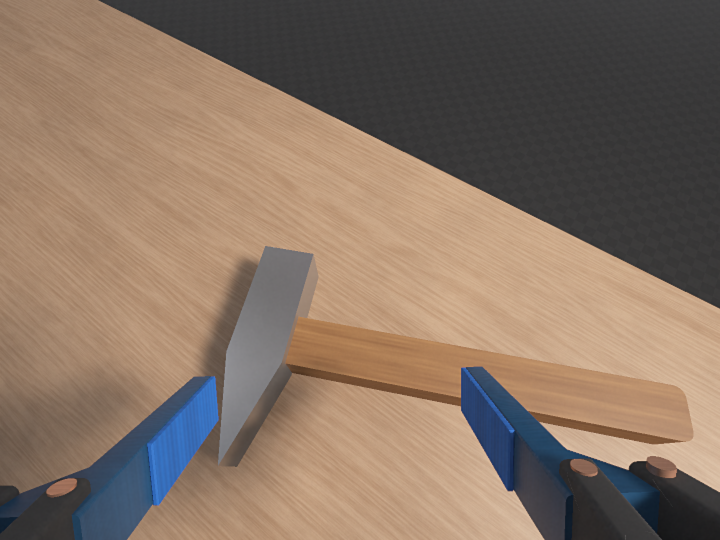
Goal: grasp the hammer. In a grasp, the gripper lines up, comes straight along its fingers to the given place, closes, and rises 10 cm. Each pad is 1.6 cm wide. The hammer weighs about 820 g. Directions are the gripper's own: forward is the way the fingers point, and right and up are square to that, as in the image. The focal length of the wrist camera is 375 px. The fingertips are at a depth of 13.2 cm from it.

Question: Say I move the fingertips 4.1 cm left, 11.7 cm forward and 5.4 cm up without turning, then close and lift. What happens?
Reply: It slips out as the fingers close.

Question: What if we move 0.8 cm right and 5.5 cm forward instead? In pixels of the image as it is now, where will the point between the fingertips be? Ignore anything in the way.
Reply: (359, 343)

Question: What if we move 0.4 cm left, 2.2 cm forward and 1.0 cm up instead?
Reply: (330, 346)
